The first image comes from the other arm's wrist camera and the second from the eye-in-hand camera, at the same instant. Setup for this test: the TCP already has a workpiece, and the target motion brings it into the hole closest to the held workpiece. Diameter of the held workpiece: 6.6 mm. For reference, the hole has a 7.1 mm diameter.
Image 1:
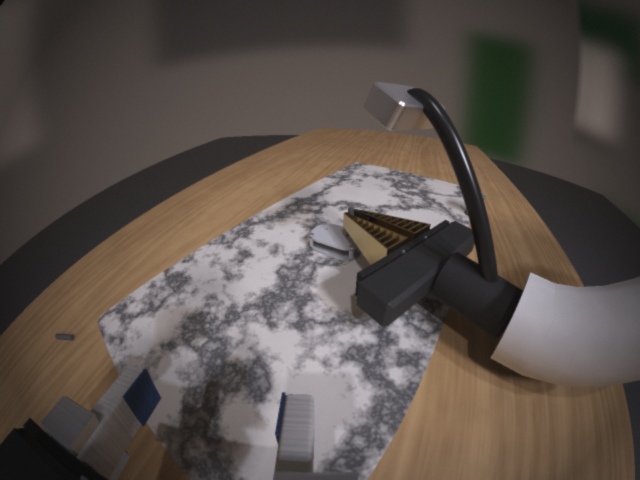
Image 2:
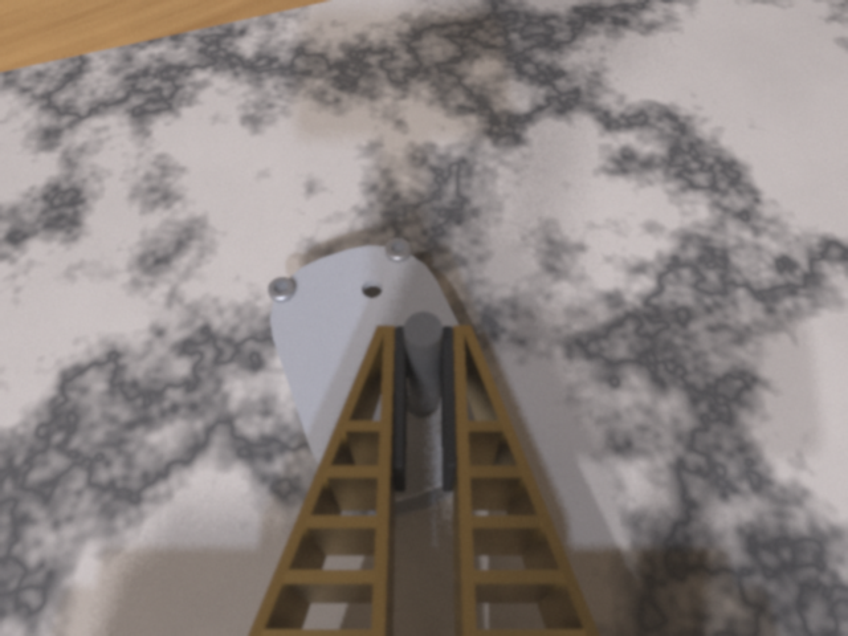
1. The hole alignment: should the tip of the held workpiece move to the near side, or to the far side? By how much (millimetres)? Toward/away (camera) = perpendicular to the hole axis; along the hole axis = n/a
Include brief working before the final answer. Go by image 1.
Image 1: lower end at [349, 234], hole at [349, 235]
Image 2: lower end at [424, 397], hole at [421, 400]
Let g be the gap along the axis, d the offset away from image 1's camera, and s the offset to the right in image 1
s ≈ 0.6 mm
In image 1 it looks 1.6 mm out along the axis: 0.84 g + 0.54 d = 1.6
In image 2 it looks 0.8 mm across the axis (right is positive): 0.69 d + 0.72 s = 0.8
Solving: g = 1.6 mm, d = 0.5 mm
So: Near side, 0.5 mm

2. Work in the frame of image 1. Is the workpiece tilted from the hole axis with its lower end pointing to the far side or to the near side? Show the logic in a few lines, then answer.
If it were straight, the workpiece would be seen about 58° from end-on
It's seen about 56° from end-on
Its back end leans 58 - 56 = 2° to the near side, so its lower end points to the far side
So: Far side

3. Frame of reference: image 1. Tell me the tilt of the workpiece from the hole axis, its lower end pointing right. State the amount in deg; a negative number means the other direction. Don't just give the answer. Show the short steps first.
Lower end at [349, 234]
30 mm back along its center line: [350, 211]
If it were straight, that would be at [350, 210]
The difference has a component of 0.5 px right
At about 0.93 px/mm, that's 0.5 / 0.93 = 0.5 mm
Its back end leans asin(0.5 / 30) = 1° that way, so its lower end points left
So: -1

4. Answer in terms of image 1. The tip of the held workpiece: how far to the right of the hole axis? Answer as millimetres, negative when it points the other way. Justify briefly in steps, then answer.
Lower end at [349, 234], hole at [349, 235]
Gap along the axis ≈ 1.6 mm
Pushed straight in, it lands at [349, 235]
Its miss has a component of 0.5 px right
Scale that way ≈ 0.88 px/mm
Offset = 0.5 / 0.88 = 0.6 mm
So: 0.6
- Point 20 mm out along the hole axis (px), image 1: [349, 220]
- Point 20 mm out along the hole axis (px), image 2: [420, 360]
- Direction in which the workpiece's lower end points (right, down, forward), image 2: [0.01, 0.46, 0.89]
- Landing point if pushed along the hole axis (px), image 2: [424, 400]
